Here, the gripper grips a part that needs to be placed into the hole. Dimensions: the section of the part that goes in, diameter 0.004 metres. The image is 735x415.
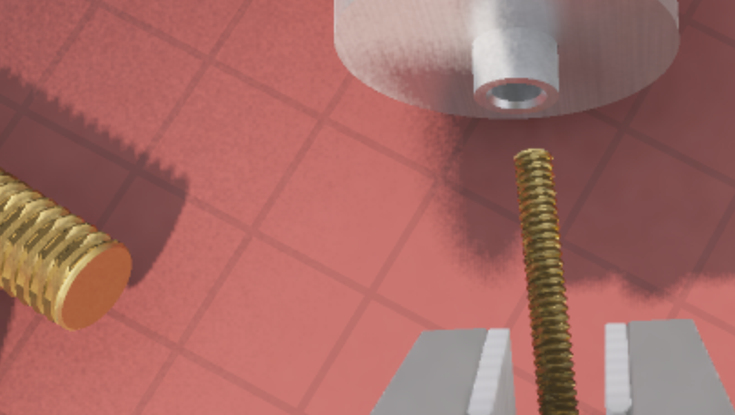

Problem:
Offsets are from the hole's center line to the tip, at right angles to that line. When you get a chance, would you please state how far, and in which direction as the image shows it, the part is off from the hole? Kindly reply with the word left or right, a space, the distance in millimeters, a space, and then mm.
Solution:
right 2 mm
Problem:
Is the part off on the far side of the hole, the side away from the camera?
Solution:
No
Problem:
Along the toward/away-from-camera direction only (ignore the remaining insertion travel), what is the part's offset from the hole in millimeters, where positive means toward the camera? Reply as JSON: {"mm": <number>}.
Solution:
{"mm": 6}
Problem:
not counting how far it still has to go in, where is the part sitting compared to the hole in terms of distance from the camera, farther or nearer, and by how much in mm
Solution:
nearer, 6 mm
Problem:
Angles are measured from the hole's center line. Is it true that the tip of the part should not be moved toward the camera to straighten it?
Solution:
No
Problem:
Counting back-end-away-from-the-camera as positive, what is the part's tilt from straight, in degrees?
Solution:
-6 degrees
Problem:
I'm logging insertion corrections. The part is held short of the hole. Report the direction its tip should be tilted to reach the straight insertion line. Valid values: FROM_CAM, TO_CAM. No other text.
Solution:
TO_CAM
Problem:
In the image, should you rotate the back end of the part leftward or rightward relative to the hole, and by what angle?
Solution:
Leftward, 3°
